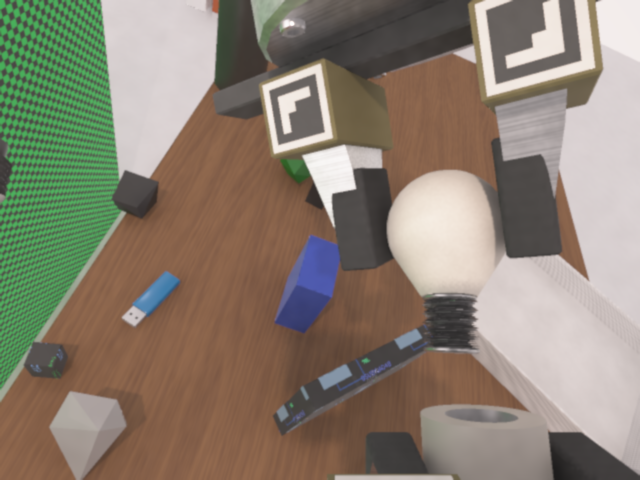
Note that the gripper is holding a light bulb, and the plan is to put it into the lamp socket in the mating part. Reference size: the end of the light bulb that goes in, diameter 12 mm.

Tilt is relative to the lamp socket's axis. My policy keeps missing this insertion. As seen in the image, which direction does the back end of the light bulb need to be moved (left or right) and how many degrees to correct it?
Left, 2 degrees
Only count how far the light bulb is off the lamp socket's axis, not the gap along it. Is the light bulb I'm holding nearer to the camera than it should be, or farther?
It's farther than it should be.
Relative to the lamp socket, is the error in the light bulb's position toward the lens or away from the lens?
Away from the lens
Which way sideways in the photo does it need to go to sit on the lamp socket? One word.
right
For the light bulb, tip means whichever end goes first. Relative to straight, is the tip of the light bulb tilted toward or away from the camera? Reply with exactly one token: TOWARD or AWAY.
TOWARD
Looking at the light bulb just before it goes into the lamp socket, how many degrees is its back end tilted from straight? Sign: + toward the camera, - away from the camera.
-4°
